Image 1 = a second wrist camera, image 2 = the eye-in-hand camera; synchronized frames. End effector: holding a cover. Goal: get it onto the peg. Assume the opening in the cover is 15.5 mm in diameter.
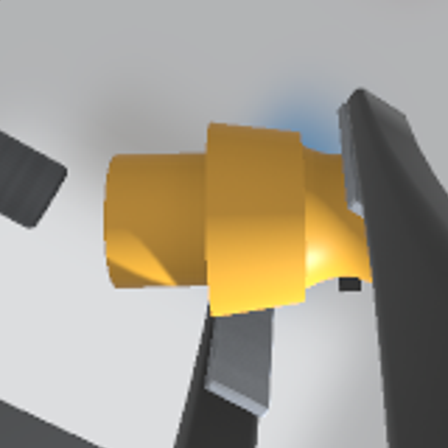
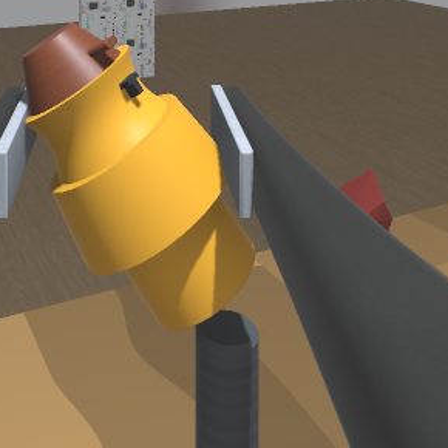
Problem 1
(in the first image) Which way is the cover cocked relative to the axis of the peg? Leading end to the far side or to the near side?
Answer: Far side
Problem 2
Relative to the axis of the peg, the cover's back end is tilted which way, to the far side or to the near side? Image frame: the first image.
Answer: Near side
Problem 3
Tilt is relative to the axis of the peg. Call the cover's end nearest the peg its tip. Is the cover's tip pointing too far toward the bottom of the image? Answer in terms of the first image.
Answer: Yes
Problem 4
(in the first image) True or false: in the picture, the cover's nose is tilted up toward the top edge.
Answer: False
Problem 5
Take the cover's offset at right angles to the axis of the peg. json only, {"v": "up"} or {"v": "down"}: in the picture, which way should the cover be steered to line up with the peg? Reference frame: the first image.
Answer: {"v": "down"}
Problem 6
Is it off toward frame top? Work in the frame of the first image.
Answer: Yes
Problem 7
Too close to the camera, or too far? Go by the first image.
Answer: Too close.
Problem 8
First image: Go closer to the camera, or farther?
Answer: Farther.
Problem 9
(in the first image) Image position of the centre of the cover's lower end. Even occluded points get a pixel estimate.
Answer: (115, 221)
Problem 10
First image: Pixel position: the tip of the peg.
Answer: (51, 200)
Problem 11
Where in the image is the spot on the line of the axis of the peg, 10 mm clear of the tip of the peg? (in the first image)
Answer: (96, 224)
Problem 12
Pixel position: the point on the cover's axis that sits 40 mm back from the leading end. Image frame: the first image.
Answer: (317, 215)
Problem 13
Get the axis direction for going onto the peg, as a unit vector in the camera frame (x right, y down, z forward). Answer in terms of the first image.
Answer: [-0.83, -0.50, -0.24]
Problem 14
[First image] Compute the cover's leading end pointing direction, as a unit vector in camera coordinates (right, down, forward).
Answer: [-1.00, 0.02, -0.05]
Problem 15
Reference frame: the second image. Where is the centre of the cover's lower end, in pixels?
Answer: (205, 281)
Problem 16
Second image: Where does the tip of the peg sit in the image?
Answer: (226, 327)
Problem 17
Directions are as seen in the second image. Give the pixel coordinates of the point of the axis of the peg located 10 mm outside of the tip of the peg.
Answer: (226, 282)
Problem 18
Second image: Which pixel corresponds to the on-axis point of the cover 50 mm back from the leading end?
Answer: (80, 90)
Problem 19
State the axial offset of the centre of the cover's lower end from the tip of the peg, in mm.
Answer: 12.6 mm
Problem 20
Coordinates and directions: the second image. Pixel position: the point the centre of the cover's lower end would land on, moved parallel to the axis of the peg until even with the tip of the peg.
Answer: (205, 338)
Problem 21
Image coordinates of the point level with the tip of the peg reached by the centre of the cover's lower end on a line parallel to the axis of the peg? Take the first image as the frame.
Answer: (58, 189)
